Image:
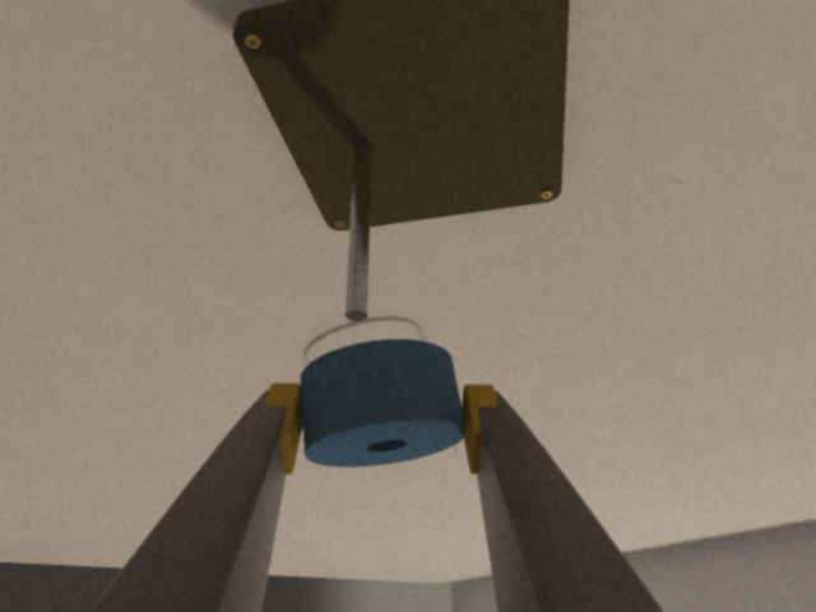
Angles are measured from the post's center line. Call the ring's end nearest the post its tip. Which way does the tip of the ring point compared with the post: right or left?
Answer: Left
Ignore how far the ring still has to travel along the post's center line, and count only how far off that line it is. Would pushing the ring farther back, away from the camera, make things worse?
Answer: No
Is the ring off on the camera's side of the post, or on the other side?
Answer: the camera's side
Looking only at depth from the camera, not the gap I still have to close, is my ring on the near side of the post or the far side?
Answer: It's on the near side.
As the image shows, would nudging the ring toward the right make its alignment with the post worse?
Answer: Yes
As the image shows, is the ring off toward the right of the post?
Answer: Yes
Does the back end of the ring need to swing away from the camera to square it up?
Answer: No
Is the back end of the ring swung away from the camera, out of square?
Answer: Yes
